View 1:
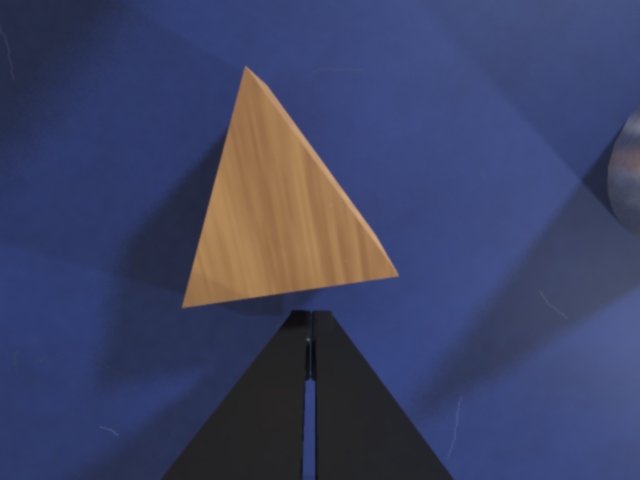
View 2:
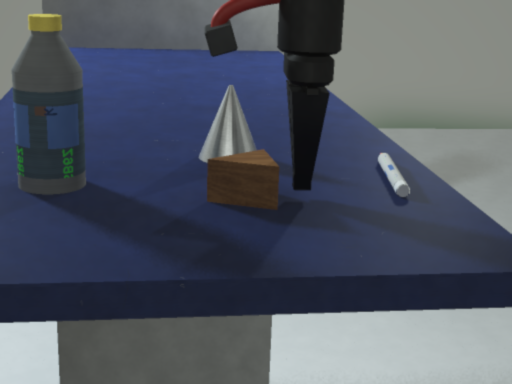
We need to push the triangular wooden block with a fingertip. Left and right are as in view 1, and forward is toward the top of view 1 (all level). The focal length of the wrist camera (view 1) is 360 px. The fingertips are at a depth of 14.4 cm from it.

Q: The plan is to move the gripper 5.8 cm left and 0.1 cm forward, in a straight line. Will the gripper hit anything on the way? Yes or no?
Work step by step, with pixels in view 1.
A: Path of the gripper's tip: (311, 329) to (165, 327)
Height above the table: 1.0 cm to 1.0 cm
Nothing is in the way.
Answer: No
